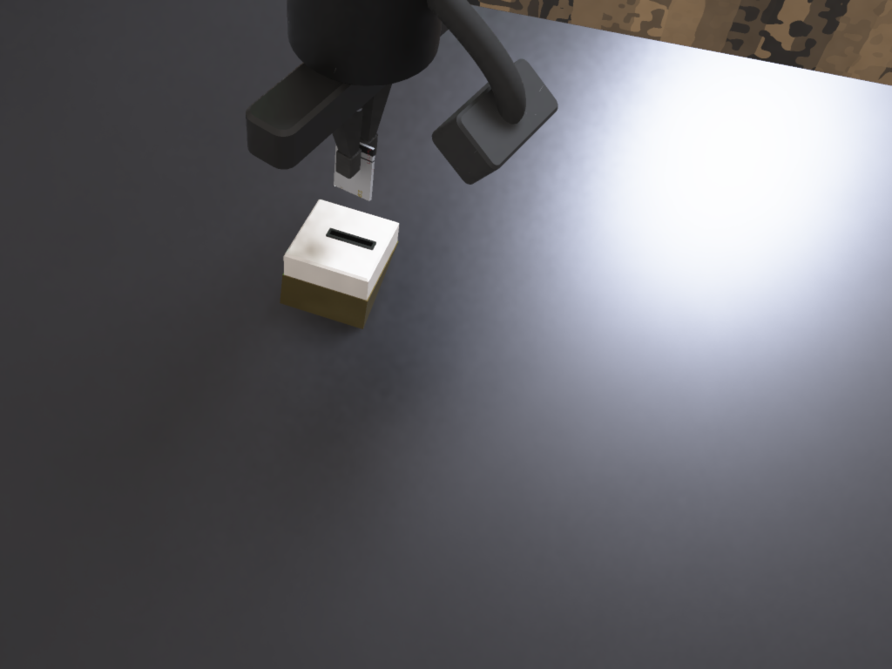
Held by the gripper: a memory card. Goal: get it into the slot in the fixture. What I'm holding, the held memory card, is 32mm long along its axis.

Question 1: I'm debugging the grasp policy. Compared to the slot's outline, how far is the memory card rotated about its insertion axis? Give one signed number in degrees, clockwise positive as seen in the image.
15°
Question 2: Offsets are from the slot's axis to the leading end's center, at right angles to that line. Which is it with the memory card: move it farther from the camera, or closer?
Move it closer to the camera, 2.1 mm.
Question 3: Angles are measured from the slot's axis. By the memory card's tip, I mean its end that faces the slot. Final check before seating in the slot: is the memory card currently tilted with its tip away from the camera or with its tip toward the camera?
It is tilted with its tip 9° toward the camera.
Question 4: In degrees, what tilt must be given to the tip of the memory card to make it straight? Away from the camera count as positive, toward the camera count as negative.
+9°
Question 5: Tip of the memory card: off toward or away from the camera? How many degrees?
Toward, 9°
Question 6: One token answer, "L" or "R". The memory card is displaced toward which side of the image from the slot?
L
